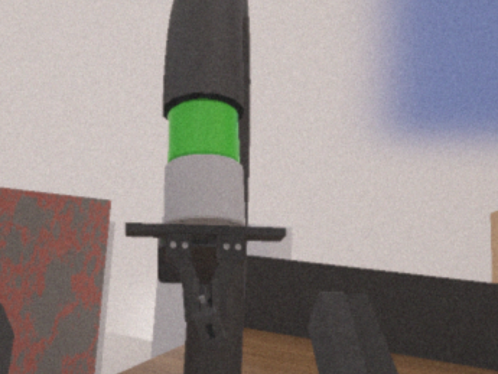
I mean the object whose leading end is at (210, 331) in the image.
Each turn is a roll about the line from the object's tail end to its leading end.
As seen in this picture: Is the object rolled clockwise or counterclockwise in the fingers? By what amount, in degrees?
Counterclockwise, 22 degrees

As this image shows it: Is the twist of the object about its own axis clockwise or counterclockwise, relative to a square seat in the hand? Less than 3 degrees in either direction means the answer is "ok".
Counterclockwise

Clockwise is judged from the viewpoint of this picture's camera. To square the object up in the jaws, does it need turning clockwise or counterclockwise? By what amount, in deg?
Clockwise, 22 degrees

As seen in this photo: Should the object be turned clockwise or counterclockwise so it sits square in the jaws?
Clockwise

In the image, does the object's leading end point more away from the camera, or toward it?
Toward
